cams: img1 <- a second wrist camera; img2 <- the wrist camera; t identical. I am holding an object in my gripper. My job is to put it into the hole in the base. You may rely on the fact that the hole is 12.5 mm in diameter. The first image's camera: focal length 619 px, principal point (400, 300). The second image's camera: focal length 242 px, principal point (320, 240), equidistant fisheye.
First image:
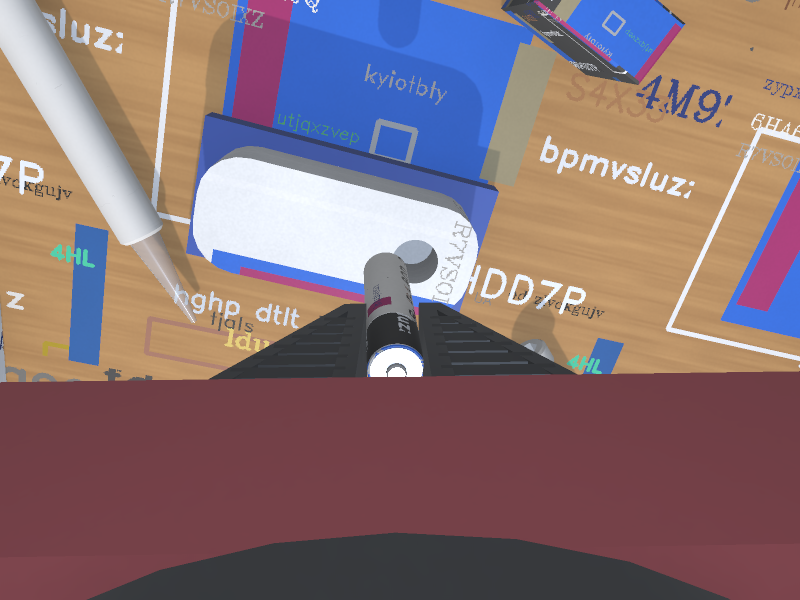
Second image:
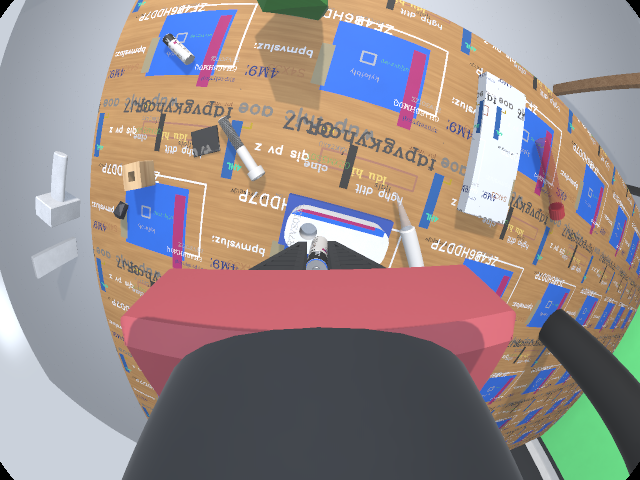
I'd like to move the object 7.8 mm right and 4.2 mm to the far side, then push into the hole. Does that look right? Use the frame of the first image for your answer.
No. Swing the object's tail end 3° to the near side, pivoting on its tip. Then make that move, and slide it straight in.
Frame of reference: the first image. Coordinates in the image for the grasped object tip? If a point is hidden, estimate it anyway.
(385, 271)
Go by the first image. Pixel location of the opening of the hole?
(414, 262)
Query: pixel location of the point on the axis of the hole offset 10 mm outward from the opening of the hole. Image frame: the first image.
(417, 275)
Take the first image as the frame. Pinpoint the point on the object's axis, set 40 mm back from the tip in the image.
(394, 359)
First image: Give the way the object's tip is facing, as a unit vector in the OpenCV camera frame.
[-0.07, -0.44, 0.89]
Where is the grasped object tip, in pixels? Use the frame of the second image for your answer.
(319, 243)
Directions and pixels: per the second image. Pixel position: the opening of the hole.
(308, 231)
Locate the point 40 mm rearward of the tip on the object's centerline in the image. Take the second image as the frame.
(316, 266)
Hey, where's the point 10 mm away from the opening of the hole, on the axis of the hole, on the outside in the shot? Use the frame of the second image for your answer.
(307, 235)
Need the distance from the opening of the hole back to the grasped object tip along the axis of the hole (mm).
16.1 mm
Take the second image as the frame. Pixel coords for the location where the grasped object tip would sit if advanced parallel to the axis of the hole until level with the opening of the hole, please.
(319, 236)
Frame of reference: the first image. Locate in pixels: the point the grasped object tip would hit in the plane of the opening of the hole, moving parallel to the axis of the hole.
(384, 250)
